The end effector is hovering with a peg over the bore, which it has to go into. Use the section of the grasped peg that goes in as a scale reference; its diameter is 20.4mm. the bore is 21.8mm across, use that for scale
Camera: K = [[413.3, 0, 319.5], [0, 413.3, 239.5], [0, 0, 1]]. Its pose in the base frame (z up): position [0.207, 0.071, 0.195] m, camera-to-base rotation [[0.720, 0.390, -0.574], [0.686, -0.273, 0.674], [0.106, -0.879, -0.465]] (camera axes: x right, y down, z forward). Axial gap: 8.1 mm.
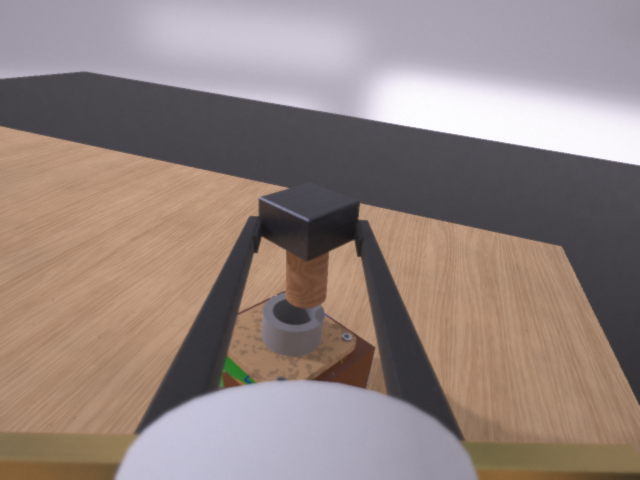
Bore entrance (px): [294, 311]

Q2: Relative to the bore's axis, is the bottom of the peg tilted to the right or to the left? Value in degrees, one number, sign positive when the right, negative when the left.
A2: +4

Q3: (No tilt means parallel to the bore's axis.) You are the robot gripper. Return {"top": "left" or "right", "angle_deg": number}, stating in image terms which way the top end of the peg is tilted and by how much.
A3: {"top": "left", "angle_deg": 4}
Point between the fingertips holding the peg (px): [308, 224]
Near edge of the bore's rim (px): [292, 324]

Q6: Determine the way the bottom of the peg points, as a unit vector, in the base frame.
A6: [0.05, 0.04, -1.00]
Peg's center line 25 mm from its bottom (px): [307, 255]
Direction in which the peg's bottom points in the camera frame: [-0.04, 0.89, 0.46]
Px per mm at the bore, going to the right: 2.0

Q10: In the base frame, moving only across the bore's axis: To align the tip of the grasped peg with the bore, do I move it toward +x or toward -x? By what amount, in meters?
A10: 0.003 m -x
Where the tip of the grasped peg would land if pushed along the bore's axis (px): [304, 311]

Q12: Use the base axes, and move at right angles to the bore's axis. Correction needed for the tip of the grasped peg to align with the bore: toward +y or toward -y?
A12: -y
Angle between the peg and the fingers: 90°
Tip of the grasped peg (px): [306, 298]

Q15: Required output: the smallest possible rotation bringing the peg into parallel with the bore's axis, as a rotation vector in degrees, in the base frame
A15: [-2, 3, 0]
